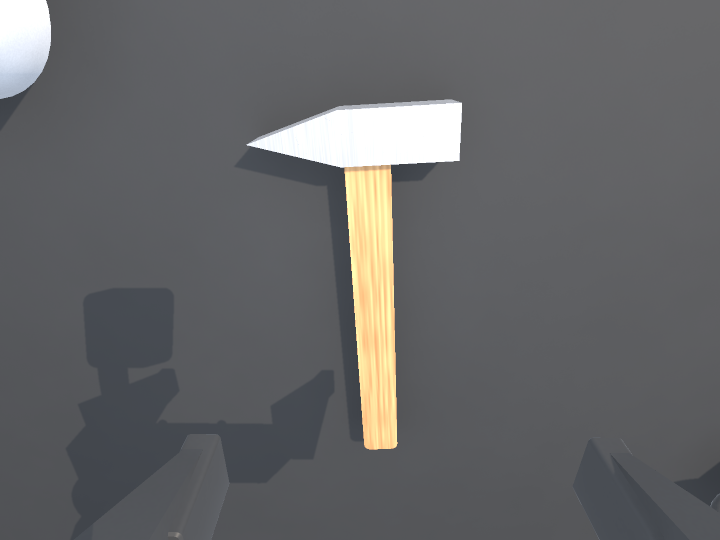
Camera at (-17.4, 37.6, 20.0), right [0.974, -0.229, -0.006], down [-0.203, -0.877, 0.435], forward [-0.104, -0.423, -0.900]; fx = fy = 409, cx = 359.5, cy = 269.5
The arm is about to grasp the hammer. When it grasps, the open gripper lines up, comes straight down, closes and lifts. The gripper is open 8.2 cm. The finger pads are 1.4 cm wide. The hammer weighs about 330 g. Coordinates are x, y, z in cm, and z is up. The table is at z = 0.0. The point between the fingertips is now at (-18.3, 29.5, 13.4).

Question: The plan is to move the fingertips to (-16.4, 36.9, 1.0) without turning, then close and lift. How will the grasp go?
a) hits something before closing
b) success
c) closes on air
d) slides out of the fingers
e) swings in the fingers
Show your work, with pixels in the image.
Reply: Open fingertips: (291, 84) and (484, 86)
Their height above the table: 1.0 cm
Way in: clear.
The fingers overlap it by 1.3 cm from their tips.
They meet a corner or a slope.
That's too steep for friction to hold.
Answer: d
